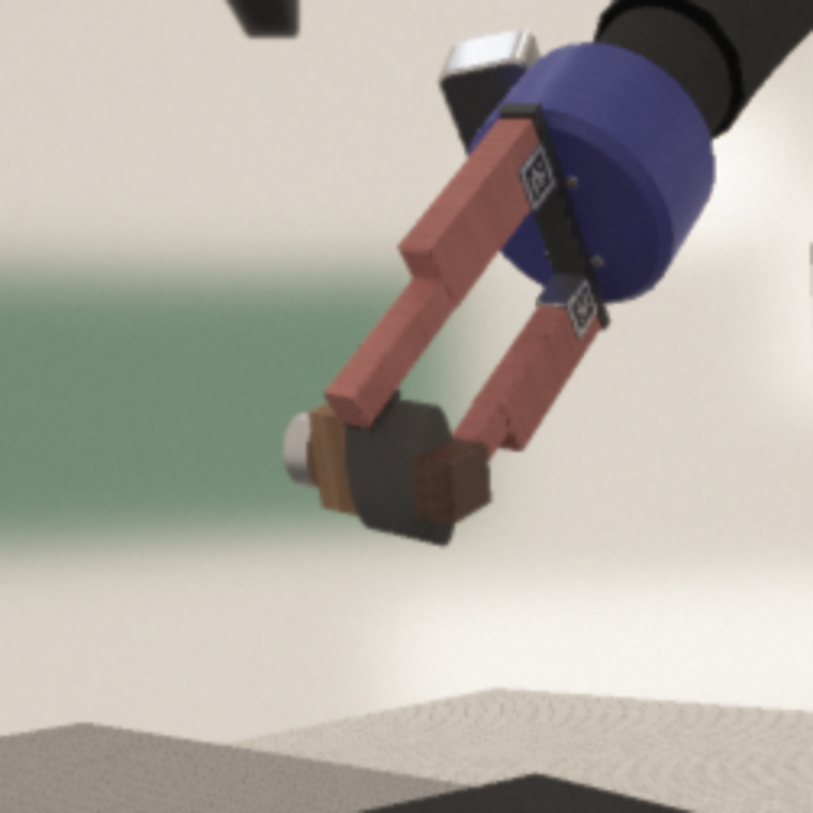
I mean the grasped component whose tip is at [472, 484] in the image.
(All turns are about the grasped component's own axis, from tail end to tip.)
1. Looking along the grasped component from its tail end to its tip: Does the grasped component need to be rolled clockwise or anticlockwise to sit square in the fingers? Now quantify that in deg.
Clockwise, 28°
